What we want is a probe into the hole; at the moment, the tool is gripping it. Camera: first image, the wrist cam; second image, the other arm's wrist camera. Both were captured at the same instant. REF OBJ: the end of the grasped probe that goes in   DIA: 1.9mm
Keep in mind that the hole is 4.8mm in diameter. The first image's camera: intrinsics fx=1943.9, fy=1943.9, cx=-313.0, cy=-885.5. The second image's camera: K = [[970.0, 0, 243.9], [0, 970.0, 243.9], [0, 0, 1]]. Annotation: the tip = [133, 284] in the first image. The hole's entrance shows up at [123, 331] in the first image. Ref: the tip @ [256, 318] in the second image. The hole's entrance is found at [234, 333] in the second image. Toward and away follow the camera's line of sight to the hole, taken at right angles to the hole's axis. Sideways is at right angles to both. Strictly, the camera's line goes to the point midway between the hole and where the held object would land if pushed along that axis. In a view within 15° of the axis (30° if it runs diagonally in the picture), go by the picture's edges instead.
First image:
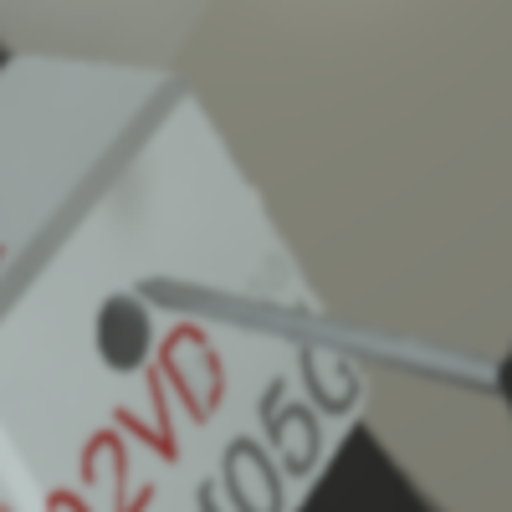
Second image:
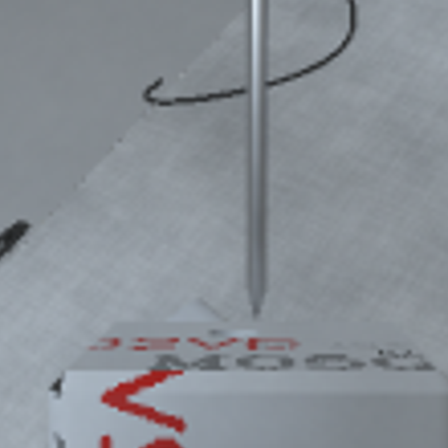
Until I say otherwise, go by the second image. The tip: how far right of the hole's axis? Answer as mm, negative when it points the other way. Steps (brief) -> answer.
Tip at [256, 318], hole at [234, 333]
Gap along the axis ≈ 1.0 mm
Pushed straight in, it lands at [256, 329]
Its miss has a component of 22.7 px right
Scale that way ≈ 11.4 px/mm
Offset = 22.7 / 11.4 = 2.0 mm
=> 2.0

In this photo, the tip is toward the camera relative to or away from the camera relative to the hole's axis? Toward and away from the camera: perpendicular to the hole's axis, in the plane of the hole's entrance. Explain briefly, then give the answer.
The second image: tip at [256, 318], hole at [234, 333]
The first image: tip at [133, 284], hole at [123, 331]
Let g be the gap along the axis, d the offset away from the second image's camera, and s the offset to the right in the second image
s ≈ 2.0 mm
In the second image it looks 1.3 mm out along the axis: 0.99 g + 0.15 d = 1.3
In the first image it looks 0.3 mm out along the axis: 0.65 g - 0.6 d + 0.46 s = 0.3
Solving: g = 1.0 mm, d = 2.1 mm
=> away
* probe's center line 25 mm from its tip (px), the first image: [420, 357]
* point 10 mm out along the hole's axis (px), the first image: [227, 361]
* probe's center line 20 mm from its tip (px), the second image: [256, 91]
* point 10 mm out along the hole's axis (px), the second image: [233, 217]
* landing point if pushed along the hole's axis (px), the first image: [124, 282]

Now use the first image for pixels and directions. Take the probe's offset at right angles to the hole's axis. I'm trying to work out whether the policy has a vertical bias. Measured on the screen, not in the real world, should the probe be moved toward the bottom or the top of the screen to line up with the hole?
Bottom

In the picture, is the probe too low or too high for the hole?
It's too high in the picture.
